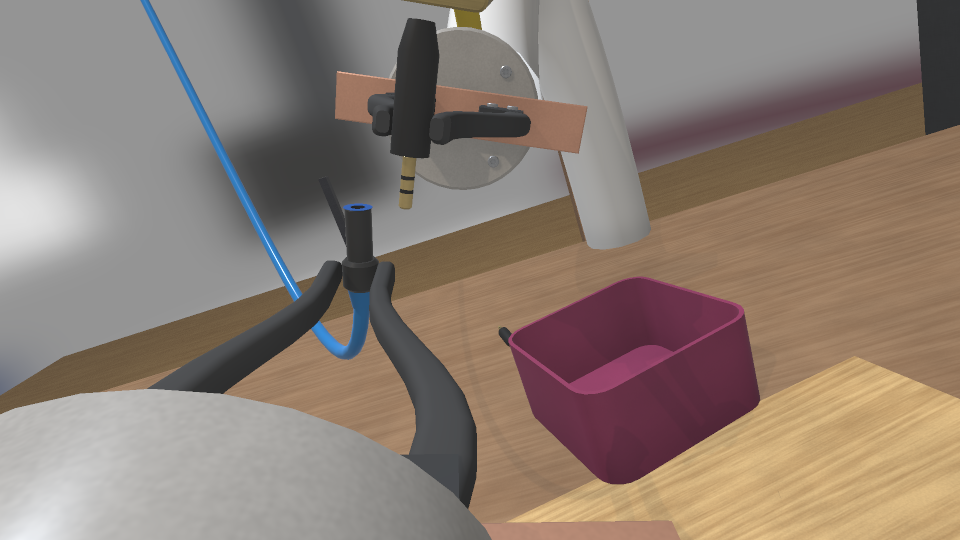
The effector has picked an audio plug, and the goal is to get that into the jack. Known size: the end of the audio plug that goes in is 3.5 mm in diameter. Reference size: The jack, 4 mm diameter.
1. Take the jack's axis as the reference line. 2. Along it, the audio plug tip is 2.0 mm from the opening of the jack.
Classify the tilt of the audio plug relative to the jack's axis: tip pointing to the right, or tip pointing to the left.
left

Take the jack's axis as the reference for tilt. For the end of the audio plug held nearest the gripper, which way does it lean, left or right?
right

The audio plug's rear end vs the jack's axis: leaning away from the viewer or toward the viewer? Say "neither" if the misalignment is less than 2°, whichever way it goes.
neither

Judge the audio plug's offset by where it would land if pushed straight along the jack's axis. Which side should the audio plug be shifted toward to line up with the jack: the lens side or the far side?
the far side

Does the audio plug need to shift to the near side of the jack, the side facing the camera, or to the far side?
far

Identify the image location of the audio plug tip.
[405, 208]

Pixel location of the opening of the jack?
[357, 207]

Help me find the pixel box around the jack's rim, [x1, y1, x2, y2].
[350, 205, 365, 209]

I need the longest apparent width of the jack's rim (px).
15 px

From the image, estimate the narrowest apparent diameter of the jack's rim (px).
4 px

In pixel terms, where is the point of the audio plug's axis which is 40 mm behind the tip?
[419, 44]

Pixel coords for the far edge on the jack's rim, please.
[358, 205]

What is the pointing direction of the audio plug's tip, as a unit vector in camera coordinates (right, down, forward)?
[-0.13, 0.94, 0.32]

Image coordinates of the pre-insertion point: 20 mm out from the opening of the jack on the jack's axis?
[354, 132]

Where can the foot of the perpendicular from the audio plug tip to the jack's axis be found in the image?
[357, 200]

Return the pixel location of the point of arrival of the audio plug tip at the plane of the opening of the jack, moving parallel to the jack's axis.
[405, 215]

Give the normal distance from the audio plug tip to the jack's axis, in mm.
15.6 mm
